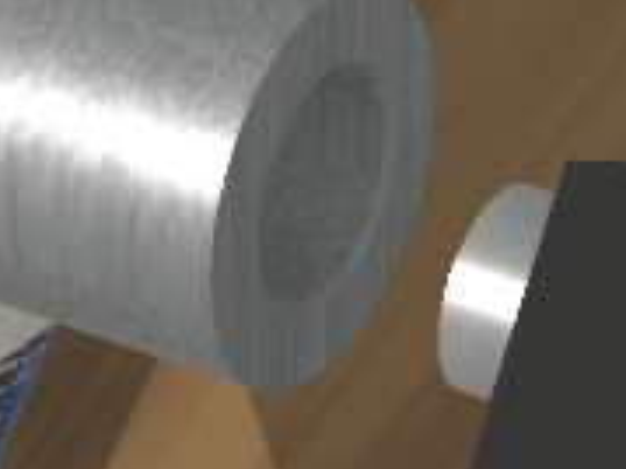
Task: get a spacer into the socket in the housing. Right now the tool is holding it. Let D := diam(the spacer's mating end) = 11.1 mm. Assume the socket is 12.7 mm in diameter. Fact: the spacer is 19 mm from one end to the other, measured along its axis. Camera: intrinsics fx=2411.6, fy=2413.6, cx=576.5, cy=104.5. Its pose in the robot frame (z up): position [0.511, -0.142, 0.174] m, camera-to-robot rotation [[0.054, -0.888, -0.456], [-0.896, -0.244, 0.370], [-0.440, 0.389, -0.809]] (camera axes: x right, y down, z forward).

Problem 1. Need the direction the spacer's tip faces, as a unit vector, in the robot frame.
[0.00, 1.00, -0.04]
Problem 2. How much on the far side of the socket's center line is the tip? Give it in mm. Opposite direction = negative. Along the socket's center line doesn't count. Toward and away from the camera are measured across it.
3.7
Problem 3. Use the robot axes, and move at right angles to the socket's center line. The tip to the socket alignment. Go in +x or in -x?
+x
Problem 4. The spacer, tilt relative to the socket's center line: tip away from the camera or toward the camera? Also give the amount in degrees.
1.6° away
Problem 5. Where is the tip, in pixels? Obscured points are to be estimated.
(494, 287)
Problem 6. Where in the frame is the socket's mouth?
(330, 187)
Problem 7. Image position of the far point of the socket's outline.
(380, 204)
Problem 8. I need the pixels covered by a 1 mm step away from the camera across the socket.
8.8
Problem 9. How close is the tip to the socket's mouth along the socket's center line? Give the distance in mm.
8.9 mm
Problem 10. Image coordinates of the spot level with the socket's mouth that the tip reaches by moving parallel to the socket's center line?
(346, 241)
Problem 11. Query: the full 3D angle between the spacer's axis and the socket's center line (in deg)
2.1
